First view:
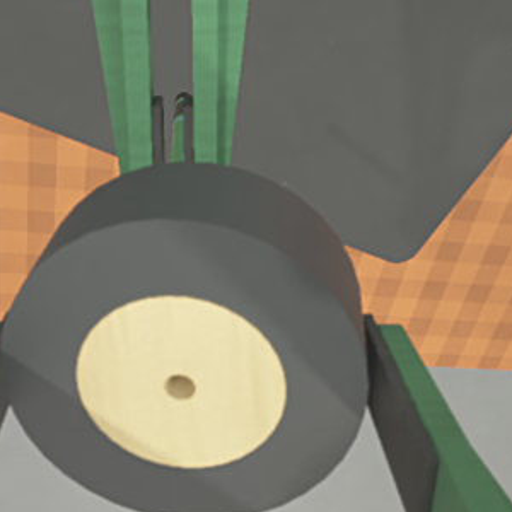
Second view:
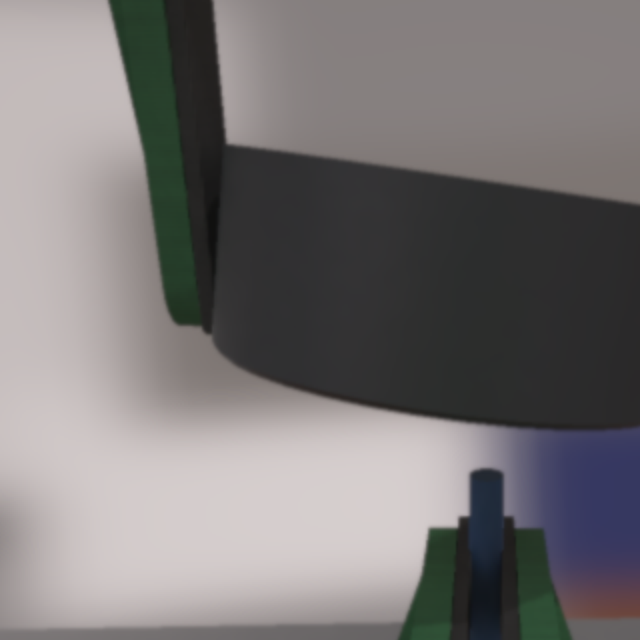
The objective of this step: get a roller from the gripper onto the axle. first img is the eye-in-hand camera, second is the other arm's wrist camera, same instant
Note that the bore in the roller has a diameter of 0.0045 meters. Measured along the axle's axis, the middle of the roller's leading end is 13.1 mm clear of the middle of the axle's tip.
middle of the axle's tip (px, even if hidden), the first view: [174, 290]
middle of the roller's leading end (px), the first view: [198, 311]
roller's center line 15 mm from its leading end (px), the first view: [185, 367]
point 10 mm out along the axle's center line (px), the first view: [173, 315]
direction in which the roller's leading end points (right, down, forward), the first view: [0.12, -0.52, 0.85]
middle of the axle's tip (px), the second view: [486, 474]
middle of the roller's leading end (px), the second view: [450, 370]
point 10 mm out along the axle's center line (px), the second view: [487, 392]
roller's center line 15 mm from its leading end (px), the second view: [469, 229]
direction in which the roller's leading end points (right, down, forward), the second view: [-0.14, 0.94, 0.30]
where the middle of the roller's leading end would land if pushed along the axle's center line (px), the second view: [451, 481]
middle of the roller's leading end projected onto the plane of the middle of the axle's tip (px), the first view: [198, 279]

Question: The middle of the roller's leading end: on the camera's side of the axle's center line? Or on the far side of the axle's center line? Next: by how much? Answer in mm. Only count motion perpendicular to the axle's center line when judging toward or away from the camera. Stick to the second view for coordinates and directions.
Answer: camera's side, 2 mm

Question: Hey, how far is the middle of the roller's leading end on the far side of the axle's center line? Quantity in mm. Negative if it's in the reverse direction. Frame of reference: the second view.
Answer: -2

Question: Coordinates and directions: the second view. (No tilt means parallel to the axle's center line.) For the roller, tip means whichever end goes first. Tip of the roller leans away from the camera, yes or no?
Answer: No

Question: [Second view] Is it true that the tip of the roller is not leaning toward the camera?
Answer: No

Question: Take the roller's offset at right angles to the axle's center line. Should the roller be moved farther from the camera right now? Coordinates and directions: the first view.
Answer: Yes

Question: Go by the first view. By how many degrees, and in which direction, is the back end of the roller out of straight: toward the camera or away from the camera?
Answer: 7°, away from the camera

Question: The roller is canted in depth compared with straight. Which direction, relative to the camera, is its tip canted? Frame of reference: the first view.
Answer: Toward the camera
